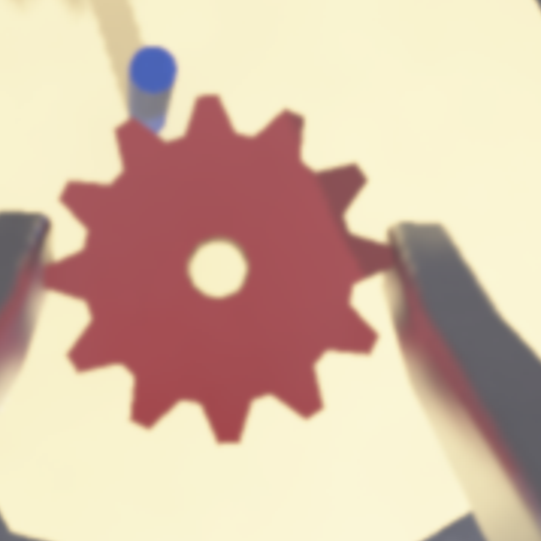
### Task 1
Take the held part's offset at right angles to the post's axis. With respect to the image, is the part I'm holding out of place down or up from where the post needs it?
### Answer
down

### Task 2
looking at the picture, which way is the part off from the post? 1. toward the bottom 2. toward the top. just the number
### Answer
1

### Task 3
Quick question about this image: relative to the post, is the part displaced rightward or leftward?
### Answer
It's displaced rightward.

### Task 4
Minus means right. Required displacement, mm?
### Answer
9 mm

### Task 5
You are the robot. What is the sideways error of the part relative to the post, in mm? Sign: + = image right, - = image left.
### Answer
+9 mm

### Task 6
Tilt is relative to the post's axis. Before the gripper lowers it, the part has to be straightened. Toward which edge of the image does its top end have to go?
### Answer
Right

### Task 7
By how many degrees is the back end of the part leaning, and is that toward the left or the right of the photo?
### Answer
4°, toward the left.

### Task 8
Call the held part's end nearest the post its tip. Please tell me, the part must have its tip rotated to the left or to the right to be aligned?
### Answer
To the left.
